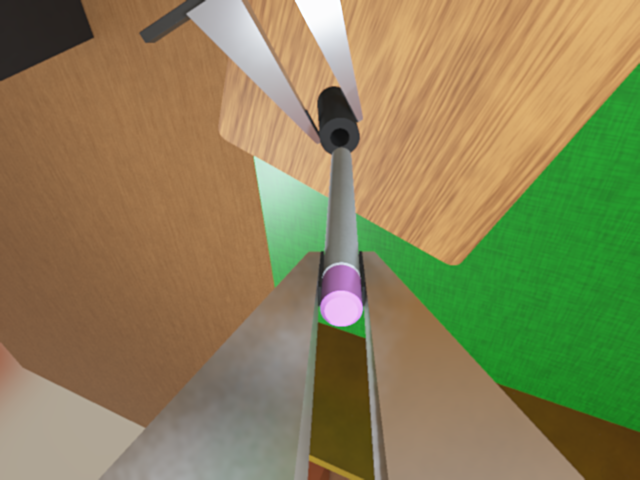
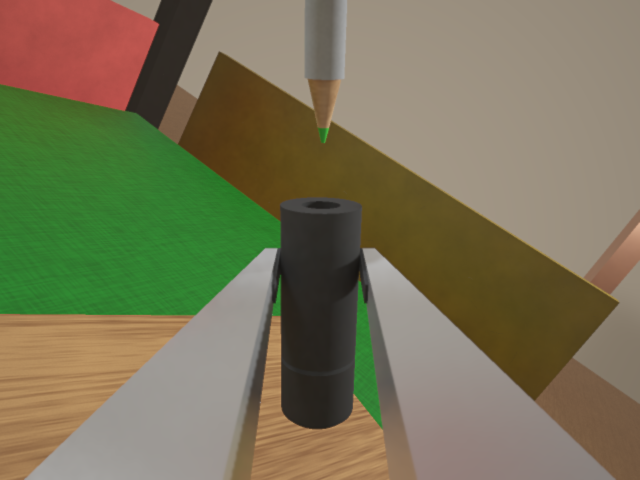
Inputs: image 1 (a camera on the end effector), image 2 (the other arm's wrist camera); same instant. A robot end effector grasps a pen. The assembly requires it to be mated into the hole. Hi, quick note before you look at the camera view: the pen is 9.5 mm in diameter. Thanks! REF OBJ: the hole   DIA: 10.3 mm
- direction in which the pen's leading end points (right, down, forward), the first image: [0.04, -0.43, 0.90]
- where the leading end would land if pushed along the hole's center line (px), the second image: (321, 205)
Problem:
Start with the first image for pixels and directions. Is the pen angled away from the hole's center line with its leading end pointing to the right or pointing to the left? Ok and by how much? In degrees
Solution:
right, 2.6°
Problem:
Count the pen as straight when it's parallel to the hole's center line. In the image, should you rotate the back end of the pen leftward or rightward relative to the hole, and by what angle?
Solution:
Rightward, 2.6°
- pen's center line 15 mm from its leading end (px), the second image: (324, 79)
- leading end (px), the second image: (323, 142)
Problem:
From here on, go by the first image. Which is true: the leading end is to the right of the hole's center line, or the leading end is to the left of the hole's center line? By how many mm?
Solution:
left, 0.2 mm
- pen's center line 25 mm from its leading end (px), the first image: (341, 163)
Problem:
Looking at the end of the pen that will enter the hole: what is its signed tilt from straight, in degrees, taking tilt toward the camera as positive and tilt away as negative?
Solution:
-8.2°
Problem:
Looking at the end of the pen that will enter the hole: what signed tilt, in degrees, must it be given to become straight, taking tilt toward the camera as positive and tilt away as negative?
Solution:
8.2°
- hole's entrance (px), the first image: (339, 137)
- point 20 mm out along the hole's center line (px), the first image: (342, 152)
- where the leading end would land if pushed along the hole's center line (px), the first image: (339, 137)
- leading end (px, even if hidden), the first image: (341, 149)
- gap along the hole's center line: 16.0 mm
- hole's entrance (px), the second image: (321, 204)
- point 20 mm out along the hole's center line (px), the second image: (322, 126)
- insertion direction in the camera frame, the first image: [-0.03, -0.55, 0.84]
